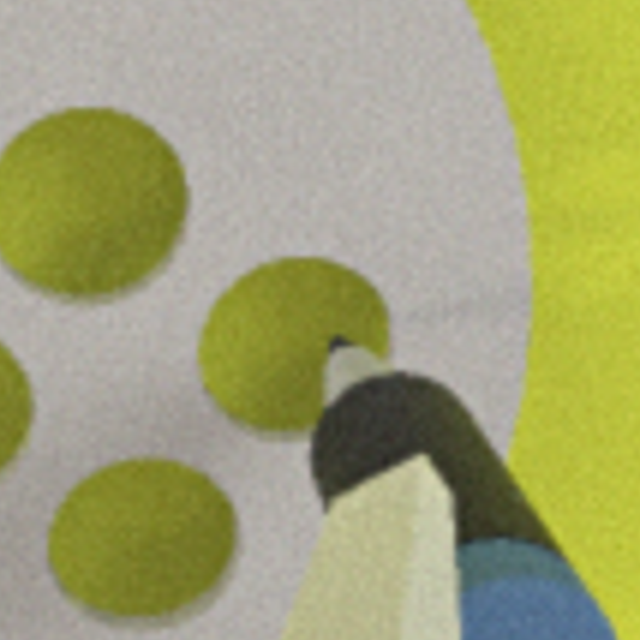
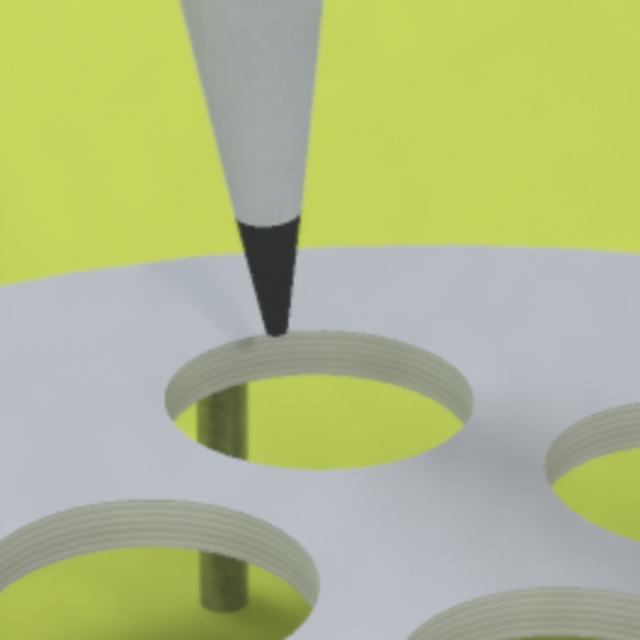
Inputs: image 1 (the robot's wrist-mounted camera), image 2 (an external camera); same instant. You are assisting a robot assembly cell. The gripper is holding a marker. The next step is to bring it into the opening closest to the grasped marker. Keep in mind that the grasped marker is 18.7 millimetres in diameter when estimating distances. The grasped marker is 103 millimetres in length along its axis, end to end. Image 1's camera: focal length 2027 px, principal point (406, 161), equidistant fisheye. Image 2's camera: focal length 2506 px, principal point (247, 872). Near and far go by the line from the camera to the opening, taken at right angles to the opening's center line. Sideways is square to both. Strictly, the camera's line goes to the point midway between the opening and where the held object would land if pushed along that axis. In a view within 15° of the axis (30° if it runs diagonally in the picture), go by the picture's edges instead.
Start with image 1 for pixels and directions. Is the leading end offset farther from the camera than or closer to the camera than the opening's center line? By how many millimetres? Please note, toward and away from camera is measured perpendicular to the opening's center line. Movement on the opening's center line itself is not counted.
Closer, 0.5 mm
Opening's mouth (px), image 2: (318, 396)
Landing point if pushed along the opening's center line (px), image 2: (276, 378)
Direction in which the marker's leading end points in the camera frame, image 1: [-0.17, -0.19, 0.97]
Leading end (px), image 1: (336, 342)
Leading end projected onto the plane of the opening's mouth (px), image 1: (330, 331)
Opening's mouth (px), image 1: (298, 351)
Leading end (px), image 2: (276, 331)
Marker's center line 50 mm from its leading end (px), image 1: (403, 471)
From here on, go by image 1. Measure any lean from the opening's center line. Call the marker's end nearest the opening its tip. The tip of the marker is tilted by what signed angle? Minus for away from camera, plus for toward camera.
-5°
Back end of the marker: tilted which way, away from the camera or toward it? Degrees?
Toward the camera, 5°
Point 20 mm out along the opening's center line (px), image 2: (322, 170)
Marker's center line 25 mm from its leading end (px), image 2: (255, 48)
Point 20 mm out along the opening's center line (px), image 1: (325, 409)
